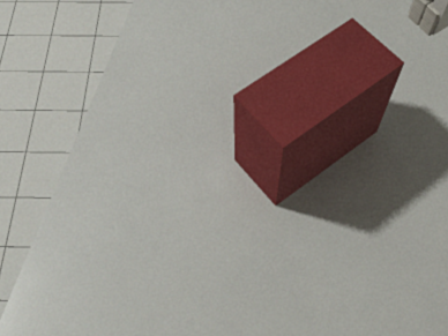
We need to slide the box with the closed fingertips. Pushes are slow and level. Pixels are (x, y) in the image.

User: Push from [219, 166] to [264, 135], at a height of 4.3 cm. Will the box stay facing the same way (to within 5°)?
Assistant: Yes.
